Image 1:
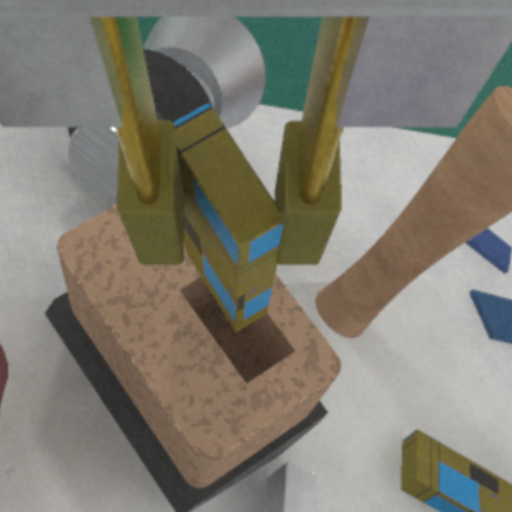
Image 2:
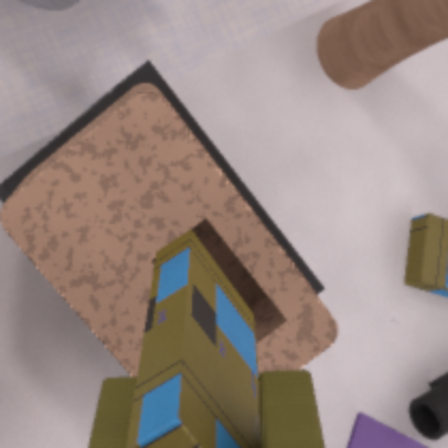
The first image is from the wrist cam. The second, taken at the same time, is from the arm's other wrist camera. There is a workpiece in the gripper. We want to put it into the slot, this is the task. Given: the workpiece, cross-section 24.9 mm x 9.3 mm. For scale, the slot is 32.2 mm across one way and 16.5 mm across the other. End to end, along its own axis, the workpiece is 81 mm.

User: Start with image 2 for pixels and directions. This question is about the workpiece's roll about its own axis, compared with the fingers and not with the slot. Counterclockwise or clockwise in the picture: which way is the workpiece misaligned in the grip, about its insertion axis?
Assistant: counterclockwise
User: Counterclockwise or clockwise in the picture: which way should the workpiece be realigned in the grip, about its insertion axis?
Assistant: clockwise
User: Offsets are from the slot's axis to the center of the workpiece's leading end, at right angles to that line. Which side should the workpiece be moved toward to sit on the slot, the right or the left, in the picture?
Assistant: right
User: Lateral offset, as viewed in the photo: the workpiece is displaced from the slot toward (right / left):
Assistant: Left
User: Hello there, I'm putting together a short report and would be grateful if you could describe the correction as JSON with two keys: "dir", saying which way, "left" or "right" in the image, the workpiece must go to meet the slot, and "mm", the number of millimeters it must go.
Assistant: {"dir": "right", "mm": 4.4}
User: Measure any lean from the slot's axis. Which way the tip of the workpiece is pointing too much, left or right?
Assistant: It points too much to the right.
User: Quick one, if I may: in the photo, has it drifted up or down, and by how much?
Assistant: Up, 5.3 mm
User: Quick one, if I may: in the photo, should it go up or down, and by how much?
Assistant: Down, 5.3 mm
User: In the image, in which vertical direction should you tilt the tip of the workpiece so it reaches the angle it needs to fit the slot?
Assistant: Down
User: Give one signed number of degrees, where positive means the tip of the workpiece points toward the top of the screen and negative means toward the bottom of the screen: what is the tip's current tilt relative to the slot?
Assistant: 9
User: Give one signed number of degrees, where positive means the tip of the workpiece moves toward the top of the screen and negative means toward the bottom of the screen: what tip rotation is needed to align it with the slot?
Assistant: -9
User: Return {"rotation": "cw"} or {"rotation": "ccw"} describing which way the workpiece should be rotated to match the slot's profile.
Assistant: {"rotation": "ccw"}
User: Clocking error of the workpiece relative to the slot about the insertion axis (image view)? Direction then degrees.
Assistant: CW 3 deg
